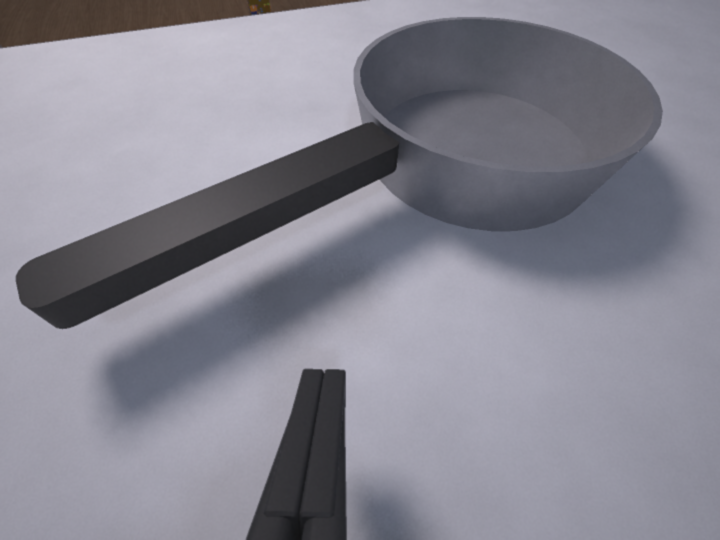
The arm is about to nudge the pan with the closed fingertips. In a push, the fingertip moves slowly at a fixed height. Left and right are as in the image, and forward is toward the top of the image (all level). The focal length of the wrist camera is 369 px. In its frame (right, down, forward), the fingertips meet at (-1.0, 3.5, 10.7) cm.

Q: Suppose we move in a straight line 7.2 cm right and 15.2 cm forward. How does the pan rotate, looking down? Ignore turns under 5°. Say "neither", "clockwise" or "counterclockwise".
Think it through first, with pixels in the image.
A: The push goes from (324, 390) to (475, 105).
In the image, it goes mostly up.
The center of mass is at (470, 133). Projected to the push's height, it's at (477, 109).
The push's line passes through the center of mass.
Pushing up, through the center of mass, slides it with almost no turn.
Answer: neither
